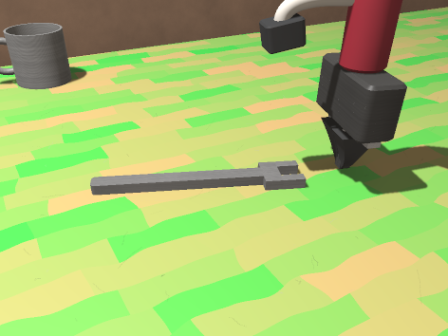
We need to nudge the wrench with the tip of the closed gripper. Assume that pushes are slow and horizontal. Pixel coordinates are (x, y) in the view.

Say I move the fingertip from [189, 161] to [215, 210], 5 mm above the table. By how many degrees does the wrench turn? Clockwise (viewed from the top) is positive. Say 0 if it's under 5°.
-39
